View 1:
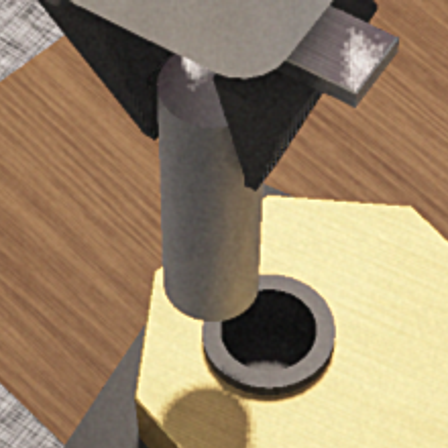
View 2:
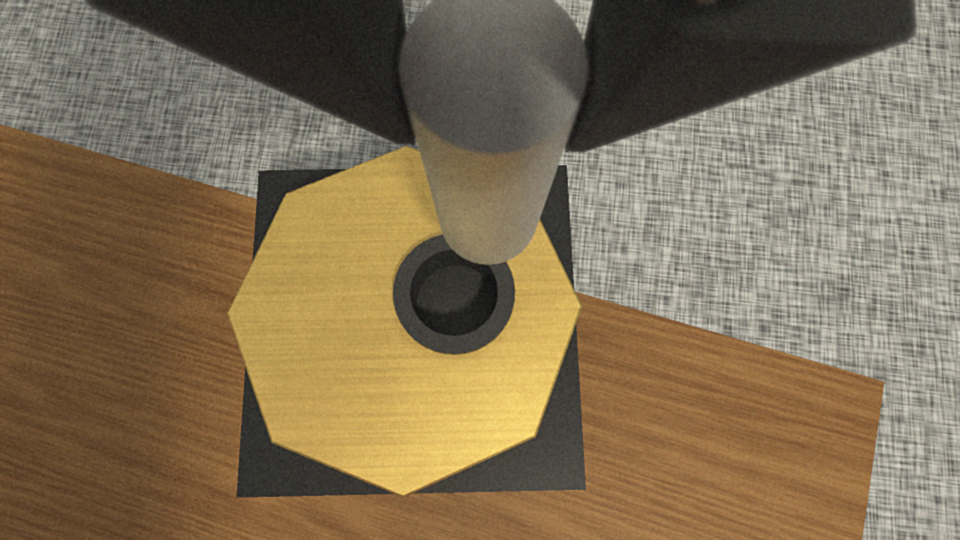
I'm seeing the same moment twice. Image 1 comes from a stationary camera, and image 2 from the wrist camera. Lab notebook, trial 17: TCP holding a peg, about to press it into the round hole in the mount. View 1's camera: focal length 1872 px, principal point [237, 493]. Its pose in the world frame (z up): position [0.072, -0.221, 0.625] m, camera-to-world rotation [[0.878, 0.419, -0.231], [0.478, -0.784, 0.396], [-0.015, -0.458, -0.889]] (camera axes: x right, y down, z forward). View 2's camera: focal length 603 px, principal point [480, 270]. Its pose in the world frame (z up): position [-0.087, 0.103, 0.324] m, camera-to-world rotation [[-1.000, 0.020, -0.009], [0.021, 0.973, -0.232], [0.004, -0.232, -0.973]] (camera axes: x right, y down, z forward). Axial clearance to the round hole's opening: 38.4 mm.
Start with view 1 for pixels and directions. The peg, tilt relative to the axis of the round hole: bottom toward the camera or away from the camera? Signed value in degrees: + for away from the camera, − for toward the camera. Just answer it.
-2
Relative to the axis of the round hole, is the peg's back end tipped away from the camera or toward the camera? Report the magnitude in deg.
Away, 2 degrees
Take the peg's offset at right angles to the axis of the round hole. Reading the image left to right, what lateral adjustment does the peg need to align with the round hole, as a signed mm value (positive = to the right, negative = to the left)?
+17.4 mm
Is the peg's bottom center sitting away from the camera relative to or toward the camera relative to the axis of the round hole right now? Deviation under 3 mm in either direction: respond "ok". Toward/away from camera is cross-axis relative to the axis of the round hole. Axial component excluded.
Toward
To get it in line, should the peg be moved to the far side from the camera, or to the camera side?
To the far side from the camera, 7.0 mm.
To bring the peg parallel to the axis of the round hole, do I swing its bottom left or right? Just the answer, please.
Right
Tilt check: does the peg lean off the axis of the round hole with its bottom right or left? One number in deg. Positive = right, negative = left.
-2
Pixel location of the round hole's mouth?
[268, 329]
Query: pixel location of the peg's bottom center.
[211, 282]
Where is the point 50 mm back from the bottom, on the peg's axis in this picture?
[212, 175]
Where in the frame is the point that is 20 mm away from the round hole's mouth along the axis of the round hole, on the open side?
[268, 295]
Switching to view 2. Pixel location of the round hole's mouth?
[454, 291]
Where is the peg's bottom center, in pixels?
[488, 216]
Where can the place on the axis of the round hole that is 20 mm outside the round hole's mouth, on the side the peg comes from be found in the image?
[451, 279]
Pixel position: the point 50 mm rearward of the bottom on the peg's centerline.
[490, 153]
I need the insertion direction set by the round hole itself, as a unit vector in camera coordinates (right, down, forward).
[0.00, 0.23, 0.97]
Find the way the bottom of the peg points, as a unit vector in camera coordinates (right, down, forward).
[0.00, 0.18, 0.98]
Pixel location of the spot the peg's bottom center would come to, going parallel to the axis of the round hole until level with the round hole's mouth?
[486, 250]
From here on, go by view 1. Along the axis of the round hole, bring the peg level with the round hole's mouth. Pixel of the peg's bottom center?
[214, 349]
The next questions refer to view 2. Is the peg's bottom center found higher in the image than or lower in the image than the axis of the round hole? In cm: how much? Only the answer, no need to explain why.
Higher, 1.49 cm
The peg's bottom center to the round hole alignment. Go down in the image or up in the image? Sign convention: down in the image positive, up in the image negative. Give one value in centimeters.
1.49
